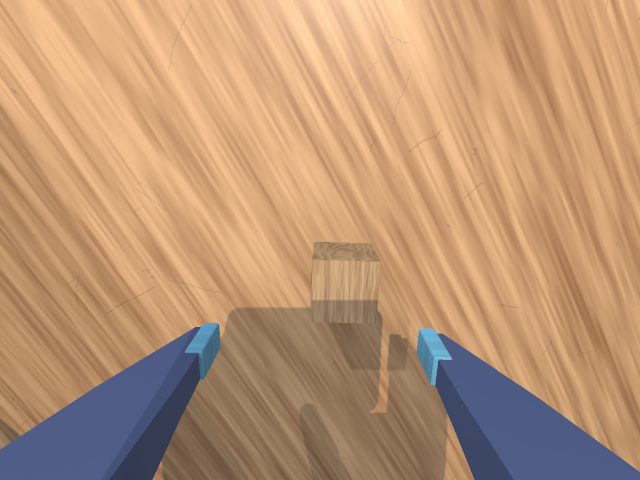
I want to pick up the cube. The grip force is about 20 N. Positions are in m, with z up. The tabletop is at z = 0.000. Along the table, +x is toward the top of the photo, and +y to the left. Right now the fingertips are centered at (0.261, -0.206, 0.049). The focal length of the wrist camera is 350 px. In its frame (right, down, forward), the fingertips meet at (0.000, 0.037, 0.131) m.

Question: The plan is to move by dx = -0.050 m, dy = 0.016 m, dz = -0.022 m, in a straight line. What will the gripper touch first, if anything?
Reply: Nothing

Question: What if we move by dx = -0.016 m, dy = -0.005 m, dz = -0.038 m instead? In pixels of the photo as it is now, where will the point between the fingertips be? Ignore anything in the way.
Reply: (330, 326)

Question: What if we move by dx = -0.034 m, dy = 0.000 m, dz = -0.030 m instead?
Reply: (319, 368)

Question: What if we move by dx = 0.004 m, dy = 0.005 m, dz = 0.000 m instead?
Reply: (306, 329)

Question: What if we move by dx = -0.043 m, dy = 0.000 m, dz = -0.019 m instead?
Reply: (319, 399)

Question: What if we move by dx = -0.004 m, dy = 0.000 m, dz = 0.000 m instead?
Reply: (317, 346)
